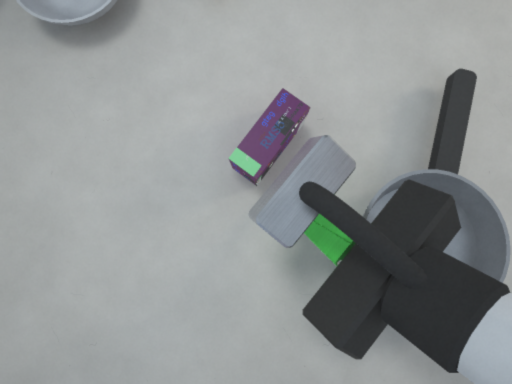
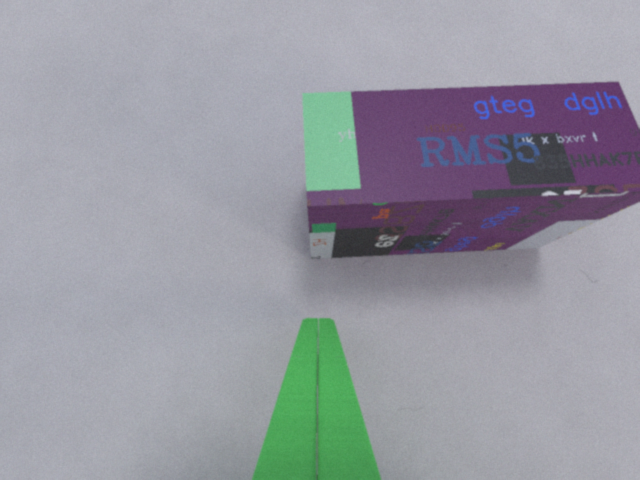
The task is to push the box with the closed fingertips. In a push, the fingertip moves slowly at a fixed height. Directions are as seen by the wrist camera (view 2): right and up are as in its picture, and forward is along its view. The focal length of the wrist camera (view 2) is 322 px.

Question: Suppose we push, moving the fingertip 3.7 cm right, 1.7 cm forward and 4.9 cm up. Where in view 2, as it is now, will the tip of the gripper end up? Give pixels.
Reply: (418, 181)

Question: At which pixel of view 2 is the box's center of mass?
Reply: (440, 184)

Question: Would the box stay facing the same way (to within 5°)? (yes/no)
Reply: no

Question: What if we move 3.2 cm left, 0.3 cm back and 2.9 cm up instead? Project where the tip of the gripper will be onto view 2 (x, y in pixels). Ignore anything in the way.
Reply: (214, 234)
